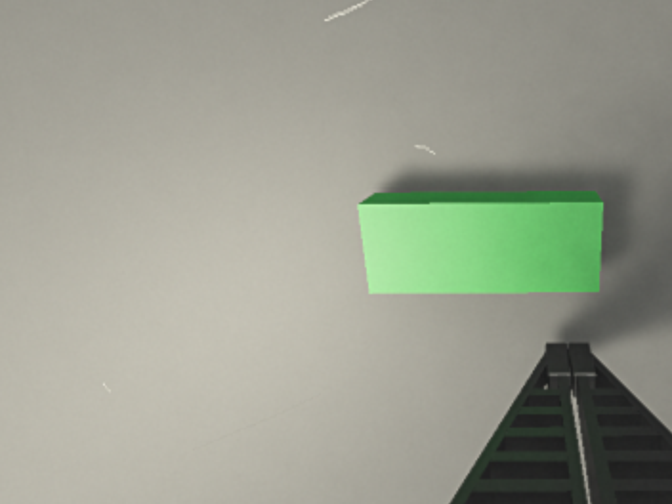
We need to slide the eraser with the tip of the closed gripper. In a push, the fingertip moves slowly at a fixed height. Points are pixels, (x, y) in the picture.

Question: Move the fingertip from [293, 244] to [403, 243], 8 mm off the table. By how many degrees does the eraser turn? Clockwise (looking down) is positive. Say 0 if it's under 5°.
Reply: 0
